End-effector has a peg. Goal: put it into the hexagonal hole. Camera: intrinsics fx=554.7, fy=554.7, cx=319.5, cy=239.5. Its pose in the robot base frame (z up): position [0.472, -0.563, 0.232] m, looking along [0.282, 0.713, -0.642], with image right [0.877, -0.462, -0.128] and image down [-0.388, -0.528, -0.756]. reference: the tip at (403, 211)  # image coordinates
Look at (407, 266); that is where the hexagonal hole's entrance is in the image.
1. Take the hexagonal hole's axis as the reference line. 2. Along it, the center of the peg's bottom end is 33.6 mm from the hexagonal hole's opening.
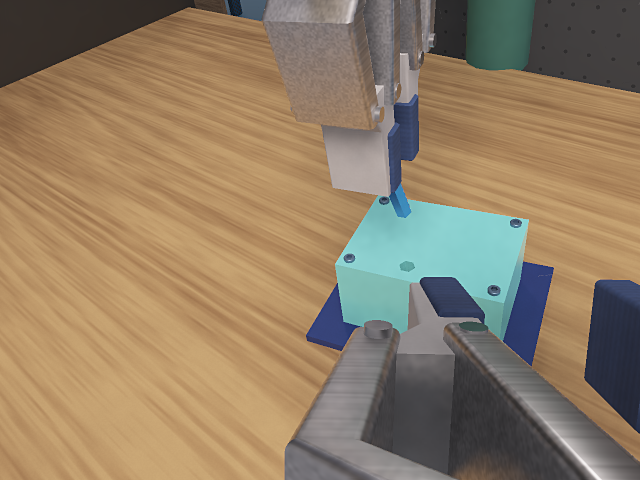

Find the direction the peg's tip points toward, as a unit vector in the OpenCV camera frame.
[0.31, 0.40, 0.86]
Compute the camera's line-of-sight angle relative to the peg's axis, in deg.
28 degrees
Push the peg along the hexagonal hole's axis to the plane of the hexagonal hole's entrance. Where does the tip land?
(405, 266)
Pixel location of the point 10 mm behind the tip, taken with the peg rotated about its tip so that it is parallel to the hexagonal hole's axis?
(402, 192)
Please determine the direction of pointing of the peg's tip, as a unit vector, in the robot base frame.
[0.36, 0.26, -0.89]
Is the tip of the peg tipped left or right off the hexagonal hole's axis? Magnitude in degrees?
Right, 9 degrees
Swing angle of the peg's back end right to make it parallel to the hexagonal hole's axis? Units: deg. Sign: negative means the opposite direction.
9
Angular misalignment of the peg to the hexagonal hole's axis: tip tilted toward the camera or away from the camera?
Away
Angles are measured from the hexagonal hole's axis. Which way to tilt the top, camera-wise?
Away from the camera.
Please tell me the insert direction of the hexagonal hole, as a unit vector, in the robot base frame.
[0.00, 0.00, -1.00]
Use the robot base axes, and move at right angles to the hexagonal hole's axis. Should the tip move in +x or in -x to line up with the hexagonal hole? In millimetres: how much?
+x, 0.7 mm
